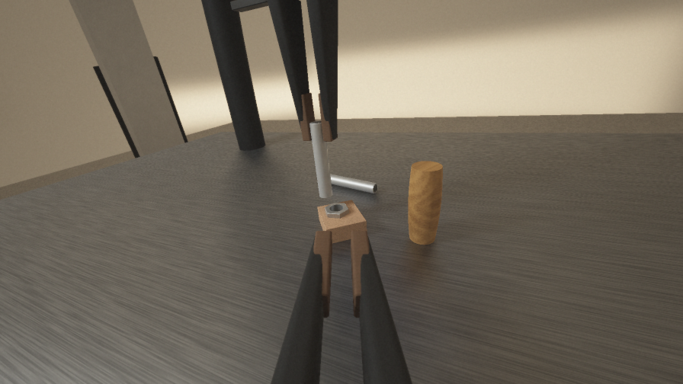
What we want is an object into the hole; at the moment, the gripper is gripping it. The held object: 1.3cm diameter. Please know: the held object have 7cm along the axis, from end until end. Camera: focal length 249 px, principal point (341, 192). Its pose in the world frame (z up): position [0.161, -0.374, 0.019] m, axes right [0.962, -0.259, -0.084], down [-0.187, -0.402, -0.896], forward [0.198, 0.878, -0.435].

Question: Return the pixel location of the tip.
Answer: (326, 195)

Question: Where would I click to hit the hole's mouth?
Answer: (336, 207)

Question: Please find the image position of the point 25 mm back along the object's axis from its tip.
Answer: (323, 171)

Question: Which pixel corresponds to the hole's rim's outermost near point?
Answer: (337, 211)

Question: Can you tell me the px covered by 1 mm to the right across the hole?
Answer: 1.1

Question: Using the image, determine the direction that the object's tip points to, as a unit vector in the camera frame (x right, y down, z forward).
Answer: [0.08, 0.90, 0.44]

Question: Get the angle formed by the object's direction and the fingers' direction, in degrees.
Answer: 0

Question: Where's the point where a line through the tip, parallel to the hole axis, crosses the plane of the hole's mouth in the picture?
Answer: (326, 202)

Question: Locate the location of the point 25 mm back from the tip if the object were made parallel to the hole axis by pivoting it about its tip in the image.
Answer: (323, 171)

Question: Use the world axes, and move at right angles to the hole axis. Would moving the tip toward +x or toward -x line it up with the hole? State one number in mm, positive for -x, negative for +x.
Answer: -6.1

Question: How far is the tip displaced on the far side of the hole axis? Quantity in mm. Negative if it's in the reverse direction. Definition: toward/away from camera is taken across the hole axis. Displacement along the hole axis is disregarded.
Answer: 13.7

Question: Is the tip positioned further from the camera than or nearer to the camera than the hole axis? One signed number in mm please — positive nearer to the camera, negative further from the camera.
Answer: -13.7

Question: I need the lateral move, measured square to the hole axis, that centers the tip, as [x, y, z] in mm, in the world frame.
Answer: [6.1, -14.9, 0.0]

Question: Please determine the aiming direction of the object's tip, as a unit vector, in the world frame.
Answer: [0.00, 0.00, -1.00]
